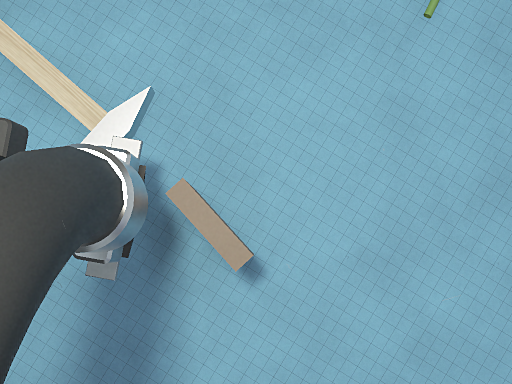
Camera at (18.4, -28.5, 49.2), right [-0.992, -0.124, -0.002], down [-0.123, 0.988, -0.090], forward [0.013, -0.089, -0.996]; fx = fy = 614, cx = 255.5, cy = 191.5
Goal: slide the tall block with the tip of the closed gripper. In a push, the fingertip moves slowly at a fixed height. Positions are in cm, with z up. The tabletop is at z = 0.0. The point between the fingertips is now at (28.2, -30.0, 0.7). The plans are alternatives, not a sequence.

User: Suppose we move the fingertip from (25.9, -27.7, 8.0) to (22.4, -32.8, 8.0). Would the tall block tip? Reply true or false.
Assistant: true

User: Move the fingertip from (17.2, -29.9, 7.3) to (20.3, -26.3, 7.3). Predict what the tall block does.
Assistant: It starts to tip over.
